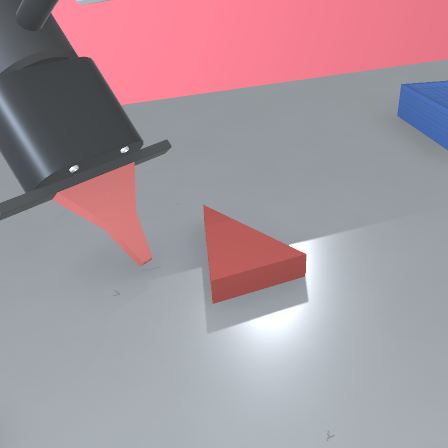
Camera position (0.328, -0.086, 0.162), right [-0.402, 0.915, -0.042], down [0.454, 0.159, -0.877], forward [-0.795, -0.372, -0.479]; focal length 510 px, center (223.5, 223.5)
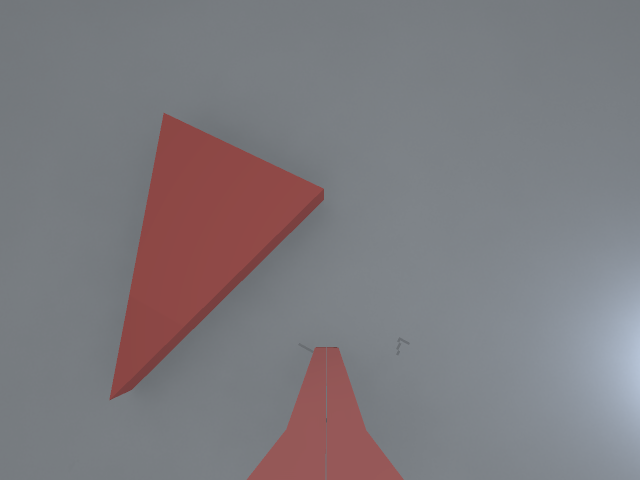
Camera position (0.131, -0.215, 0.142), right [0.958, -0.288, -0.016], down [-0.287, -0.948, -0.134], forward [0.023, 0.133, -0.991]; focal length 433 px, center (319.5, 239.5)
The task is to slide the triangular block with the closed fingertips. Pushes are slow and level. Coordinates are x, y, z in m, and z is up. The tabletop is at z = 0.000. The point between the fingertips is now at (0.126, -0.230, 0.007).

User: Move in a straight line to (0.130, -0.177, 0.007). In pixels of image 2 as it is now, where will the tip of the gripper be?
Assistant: (289, 184)

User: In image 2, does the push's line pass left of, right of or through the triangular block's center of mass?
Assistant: Right of it

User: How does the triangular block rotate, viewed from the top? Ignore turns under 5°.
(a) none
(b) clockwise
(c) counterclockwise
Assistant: c
